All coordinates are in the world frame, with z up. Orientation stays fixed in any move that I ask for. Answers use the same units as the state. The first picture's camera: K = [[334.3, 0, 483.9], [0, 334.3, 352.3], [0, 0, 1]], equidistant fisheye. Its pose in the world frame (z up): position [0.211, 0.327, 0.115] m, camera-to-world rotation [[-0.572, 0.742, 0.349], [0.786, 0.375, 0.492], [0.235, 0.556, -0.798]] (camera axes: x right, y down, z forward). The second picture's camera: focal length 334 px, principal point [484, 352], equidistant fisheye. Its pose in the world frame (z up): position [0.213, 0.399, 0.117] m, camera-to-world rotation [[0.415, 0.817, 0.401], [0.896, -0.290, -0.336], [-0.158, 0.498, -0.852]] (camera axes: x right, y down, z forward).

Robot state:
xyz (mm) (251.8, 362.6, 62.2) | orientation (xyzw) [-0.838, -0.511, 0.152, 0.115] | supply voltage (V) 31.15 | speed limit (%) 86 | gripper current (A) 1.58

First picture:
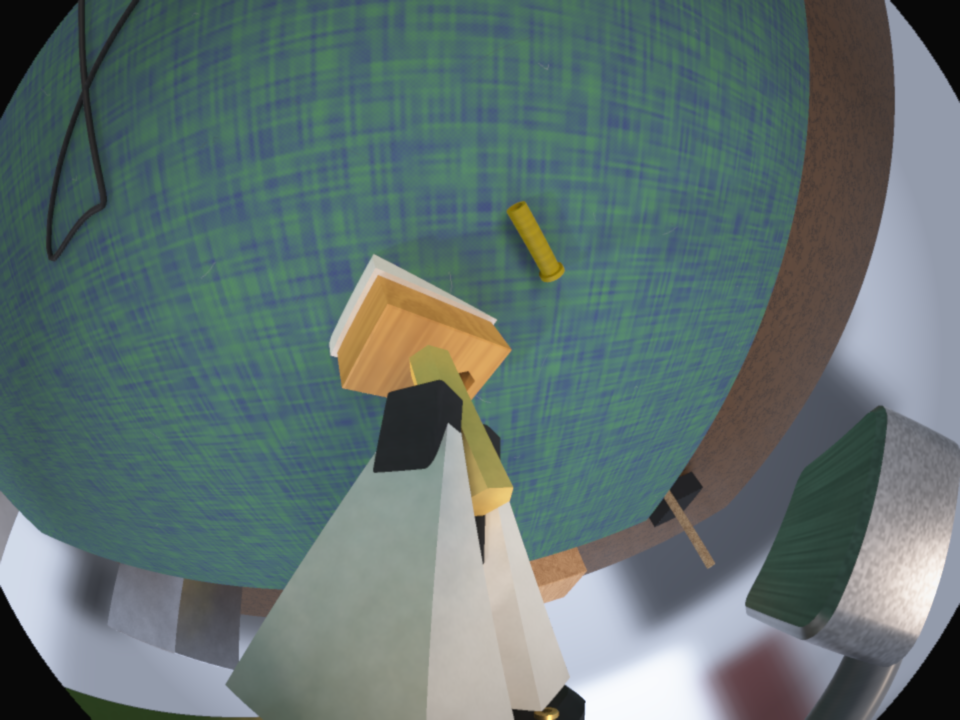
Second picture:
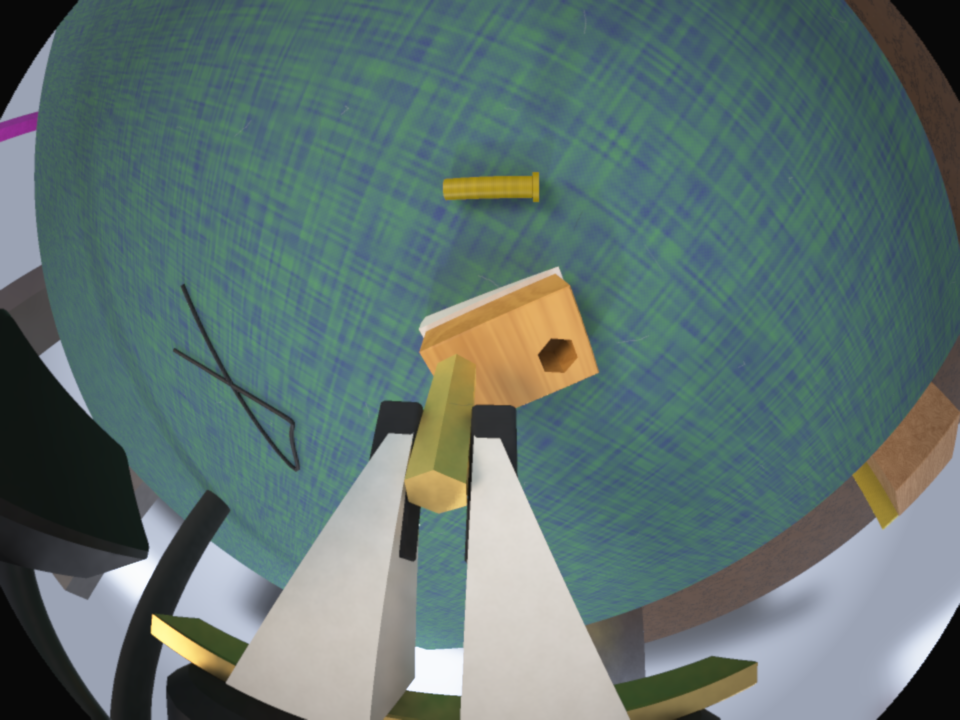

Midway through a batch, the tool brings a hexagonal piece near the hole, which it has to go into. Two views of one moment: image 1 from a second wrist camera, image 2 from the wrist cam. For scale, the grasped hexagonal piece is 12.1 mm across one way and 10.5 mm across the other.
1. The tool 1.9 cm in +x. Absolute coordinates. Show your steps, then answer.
Now at (251.8, 362.6, 62.2)
Move by (19.0, 0.0, 0.0)
x: 251.8 + 19.0 = 270.8
y: 362.6 + 0.0 = 362.6
z: 62.2 + 0.0 = 62.2
So: (270.8, 362.6, 62.2)

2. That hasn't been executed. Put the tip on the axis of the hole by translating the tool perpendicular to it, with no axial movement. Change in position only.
(16.0, 27.7, -6.4)
